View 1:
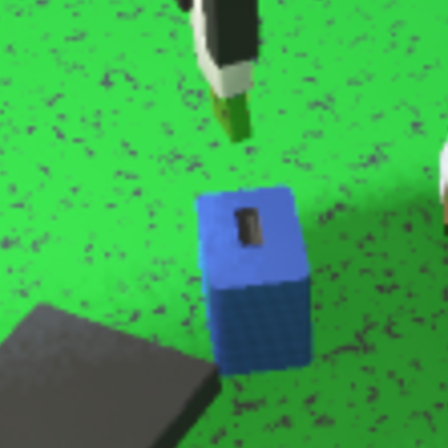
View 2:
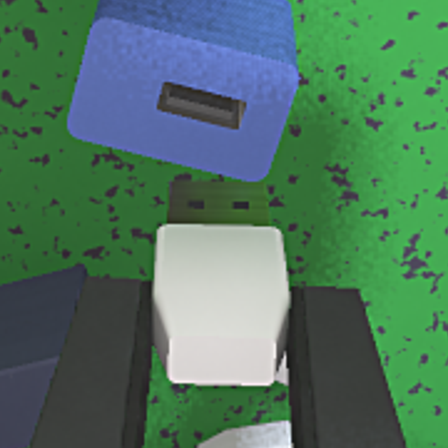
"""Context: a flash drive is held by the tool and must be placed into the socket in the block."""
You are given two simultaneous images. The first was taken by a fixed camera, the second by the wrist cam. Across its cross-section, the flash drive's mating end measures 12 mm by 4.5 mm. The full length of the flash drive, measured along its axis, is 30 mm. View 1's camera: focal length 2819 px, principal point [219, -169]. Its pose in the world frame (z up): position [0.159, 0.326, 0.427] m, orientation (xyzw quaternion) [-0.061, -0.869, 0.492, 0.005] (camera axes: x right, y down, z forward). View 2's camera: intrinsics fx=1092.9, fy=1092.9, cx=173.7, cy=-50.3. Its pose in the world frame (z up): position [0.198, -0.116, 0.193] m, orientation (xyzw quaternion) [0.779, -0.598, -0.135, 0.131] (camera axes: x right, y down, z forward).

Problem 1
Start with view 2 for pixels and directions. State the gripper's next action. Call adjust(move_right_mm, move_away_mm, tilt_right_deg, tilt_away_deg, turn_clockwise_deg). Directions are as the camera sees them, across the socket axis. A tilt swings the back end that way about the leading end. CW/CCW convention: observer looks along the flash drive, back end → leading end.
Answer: adjust(-2.7, 1.3, -2, 3, 14)
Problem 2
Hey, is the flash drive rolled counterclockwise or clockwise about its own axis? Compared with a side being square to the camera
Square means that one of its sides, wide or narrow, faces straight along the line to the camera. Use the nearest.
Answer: Clockwise
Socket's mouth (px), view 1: [249, 227]
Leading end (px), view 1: [233, 126]
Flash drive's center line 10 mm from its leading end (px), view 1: [227, 85]
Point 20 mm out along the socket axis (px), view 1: [244, 149]
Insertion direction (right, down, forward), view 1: [0.05, 0.85, 0.52]
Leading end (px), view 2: [217, 196]
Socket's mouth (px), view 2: [201, 105]
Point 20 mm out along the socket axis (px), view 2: [196, 183]
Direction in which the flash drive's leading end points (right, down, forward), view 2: [0.02, -0.31, 0.95]
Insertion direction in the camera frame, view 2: [0.05, -0.37, 0.93]
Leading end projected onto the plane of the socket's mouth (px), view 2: [220, 98]
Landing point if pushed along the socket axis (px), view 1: [238, 221]
